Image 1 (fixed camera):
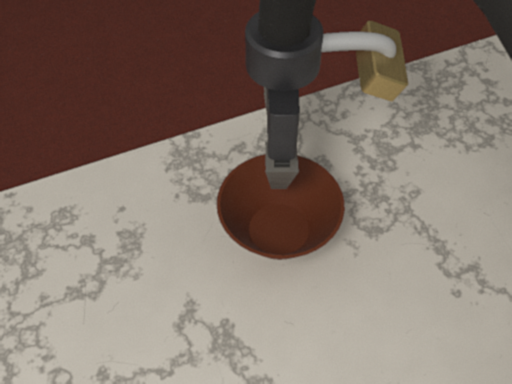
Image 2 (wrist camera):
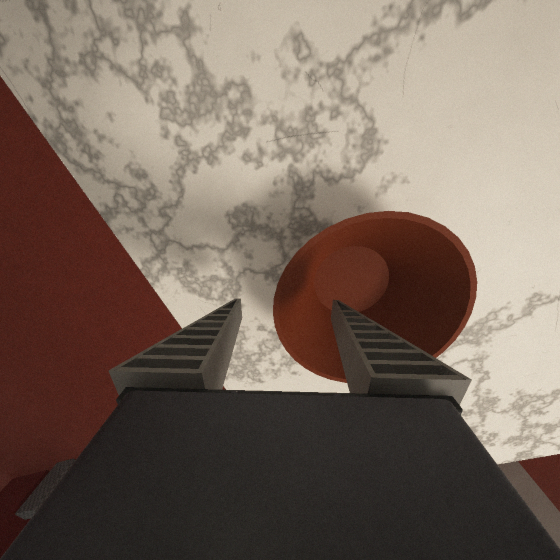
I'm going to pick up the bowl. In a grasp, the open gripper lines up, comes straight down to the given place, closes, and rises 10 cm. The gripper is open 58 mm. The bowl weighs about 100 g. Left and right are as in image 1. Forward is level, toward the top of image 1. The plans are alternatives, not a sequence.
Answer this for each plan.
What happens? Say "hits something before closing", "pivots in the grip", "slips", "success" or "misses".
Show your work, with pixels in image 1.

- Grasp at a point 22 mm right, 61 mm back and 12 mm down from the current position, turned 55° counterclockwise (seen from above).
Open fingertips: [276, 206] and [328, 235]
Their height above the table: 33 mm
Way in: a finger hits the bowl at [337, 222].
Answer: hits something before closing

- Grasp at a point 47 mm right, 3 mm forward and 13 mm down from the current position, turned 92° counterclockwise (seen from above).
Open fingertips: [295, 169] and [352, 167]
Their height above the table: 32 mm
Way in: a finger hits the bowl at [295, 154].
Answer: hits something before closing
